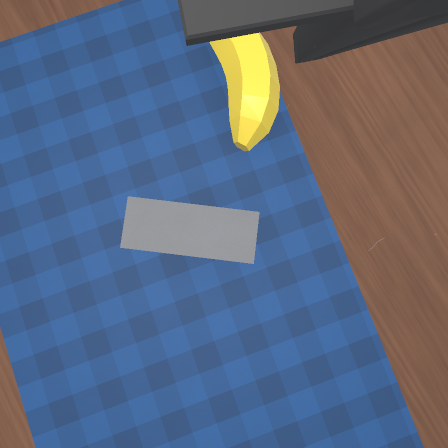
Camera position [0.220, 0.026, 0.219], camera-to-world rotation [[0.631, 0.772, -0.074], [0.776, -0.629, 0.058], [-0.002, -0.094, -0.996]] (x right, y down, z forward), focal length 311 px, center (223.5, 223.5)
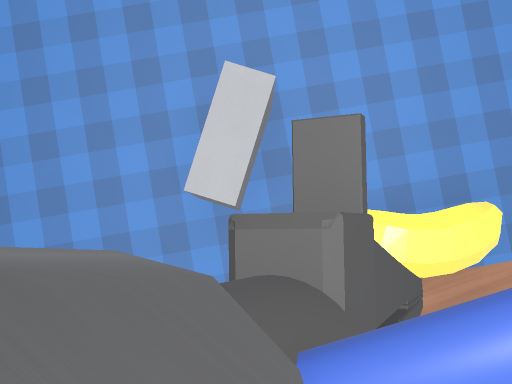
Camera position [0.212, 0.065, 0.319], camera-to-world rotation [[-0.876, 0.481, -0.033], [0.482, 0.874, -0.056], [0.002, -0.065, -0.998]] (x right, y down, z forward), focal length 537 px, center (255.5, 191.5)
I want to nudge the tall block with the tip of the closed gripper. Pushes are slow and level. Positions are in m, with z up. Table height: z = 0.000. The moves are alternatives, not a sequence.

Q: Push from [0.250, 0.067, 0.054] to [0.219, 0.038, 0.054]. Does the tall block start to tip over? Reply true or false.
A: false

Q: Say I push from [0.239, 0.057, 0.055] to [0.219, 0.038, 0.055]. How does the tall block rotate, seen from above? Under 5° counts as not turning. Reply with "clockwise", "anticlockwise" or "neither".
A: neither
